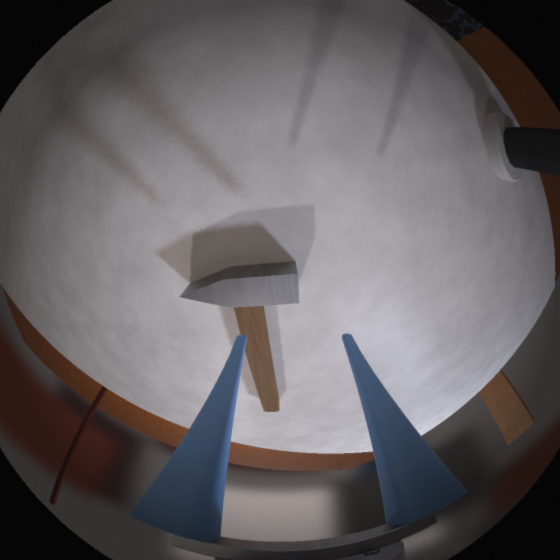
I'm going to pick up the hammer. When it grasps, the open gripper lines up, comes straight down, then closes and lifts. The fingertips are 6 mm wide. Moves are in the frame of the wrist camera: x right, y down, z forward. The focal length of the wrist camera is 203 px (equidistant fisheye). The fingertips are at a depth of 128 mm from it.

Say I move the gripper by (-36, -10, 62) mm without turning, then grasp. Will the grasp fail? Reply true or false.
false
